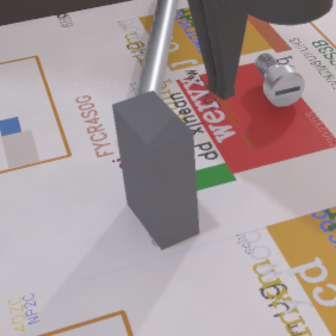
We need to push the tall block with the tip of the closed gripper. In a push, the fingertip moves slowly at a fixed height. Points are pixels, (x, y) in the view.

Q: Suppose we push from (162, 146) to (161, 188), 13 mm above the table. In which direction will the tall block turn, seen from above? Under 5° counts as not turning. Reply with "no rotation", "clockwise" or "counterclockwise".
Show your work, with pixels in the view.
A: In the view, it goes mostly down.
The center of mass is at (157, 171). Projected to the push's height, it's at (160, 203).
The push's line passes through the center of mass.
Pushing down, through the center of mass, slides it with almost no turn.
Answer: no rotation
